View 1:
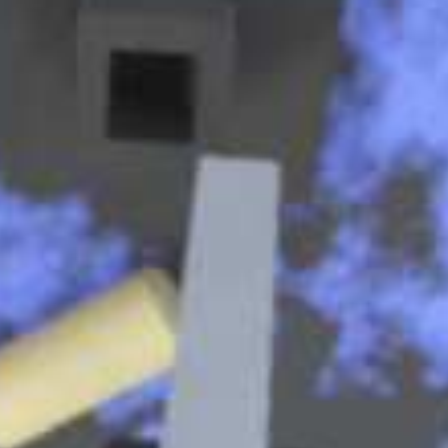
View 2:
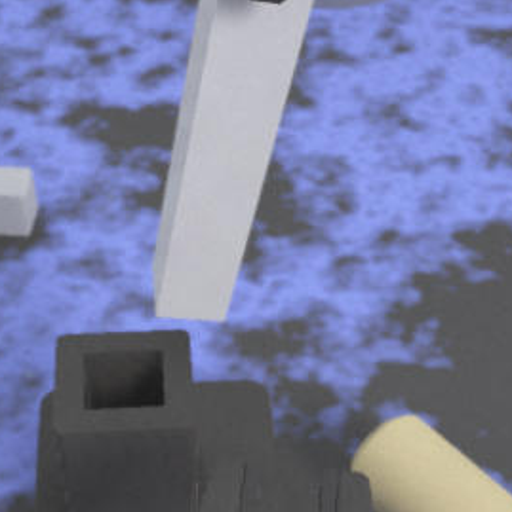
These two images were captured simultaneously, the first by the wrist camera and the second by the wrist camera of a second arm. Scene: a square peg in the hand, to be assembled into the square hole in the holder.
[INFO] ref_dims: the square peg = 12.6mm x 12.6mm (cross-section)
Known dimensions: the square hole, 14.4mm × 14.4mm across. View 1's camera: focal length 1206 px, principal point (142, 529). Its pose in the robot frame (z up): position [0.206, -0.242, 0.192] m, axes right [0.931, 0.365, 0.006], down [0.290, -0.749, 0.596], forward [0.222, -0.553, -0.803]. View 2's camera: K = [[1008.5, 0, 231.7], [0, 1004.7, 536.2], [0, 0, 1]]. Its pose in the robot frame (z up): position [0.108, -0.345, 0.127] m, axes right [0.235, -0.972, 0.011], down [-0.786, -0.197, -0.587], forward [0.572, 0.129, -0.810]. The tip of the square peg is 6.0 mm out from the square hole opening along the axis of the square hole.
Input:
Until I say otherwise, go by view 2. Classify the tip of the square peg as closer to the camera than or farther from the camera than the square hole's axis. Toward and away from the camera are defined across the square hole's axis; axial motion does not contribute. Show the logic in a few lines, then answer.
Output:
View 2: tip at (187, 296), square hole at (123, 378)
View 1: tip at (237, 191), square hole at (152, 98)
Let g be the gap along the axis, d the offset away from view 2's camera, and s the offset to the right in view 2
s ≈ 12.6 mm
In view 2 it looks 14.0 mm out along the axis: 0.71 g + 0.71 d - 0.03 s = 14.0
In view 1 it looks 13.2 mm across the axis (right is positive): 1.0 d - 0.09 s = 13.2
Solving: g = 5.9 mm, d = 14.3 mm
Answer: Farther
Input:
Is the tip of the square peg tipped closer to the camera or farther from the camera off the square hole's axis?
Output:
Farther
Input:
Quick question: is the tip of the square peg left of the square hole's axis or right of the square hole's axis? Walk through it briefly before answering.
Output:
Tip at (187, 296), square hole at (123, 378)
Gap along the axis ≈ 6.0 mm
Pushed straight in, it lands at (188, 321)
Its miss has a component of 68.0 px right
Scale that way ≈ 5.41 px/mm
Offset = 68.0 / 5.41 = 12.6 mm
Answer: Right
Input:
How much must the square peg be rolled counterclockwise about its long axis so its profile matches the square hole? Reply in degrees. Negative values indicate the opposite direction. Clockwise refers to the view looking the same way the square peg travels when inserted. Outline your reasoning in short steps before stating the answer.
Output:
Across its tip, its midline runs from (158, 294) to (216, 298)
Matched to the square hole, that would run from (158, 294) to (216, 299)
So it's rolled about 2° counterclockwise
Answer: -2
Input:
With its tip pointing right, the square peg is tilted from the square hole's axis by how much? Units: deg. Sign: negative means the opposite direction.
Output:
-10
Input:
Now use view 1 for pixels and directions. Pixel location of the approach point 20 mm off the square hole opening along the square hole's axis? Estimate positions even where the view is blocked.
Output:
(153, 140)
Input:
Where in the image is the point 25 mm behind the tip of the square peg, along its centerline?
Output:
(228, 281)
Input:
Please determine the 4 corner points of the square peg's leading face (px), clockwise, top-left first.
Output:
(205, 158), (273, 164), (267, 223), (201, 218)
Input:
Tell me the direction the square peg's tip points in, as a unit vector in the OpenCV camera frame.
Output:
[0.10, -0.72, 0.68]
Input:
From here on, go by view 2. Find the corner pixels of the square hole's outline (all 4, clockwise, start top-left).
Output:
(84, 352), (162, 349), (164, 406), (83, 409)
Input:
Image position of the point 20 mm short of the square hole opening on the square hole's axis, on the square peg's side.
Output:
(114, 292)
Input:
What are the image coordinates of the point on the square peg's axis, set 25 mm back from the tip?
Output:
(211, 189)
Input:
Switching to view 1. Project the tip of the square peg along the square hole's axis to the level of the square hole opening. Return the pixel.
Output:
(234, 178)
